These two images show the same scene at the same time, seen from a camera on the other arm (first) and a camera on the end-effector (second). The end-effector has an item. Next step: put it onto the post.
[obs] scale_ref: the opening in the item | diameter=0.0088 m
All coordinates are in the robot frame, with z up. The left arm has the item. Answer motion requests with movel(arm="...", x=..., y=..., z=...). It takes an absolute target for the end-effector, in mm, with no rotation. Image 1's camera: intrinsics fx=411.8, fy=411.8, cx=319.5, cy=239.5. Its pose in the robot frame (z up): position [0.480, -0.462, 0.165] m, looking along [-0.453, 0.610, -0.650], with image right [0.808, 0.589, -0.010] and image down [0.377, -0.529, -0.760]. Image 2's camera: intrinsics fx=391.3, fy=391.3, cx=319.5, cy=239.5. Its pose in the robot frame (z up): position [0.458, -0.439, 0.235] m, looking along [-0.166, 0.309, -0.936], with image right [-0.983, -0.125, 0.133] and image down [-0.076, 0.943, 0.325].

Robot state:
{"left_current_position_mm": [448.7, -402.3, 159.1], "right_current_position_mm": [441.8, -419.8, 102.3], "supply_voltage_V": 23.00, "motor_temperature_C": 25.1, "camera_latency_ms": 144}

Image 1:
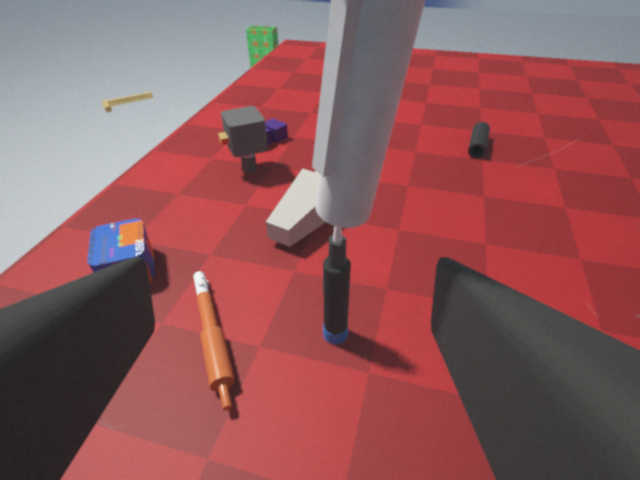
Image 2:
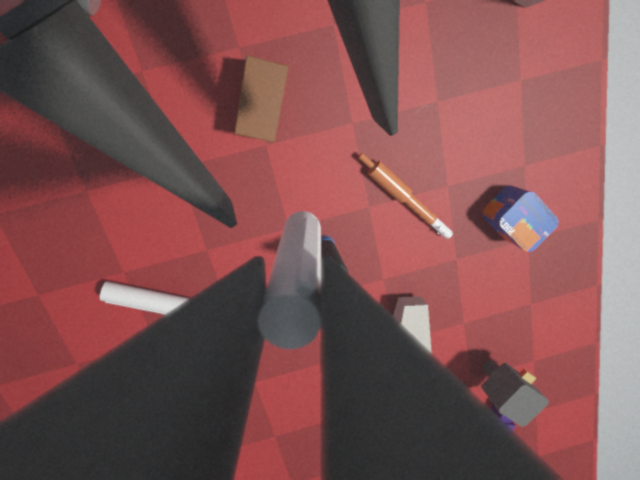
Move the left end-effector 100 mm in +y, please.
movel(arm="left", x=448.7, y=-302.3, z=159.1)

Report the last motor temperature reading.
25.1 C

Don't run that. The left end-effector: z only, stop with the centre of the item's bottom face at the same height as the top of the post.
movel(arm="left", x=448.7, y=-402.3, z=114.3)
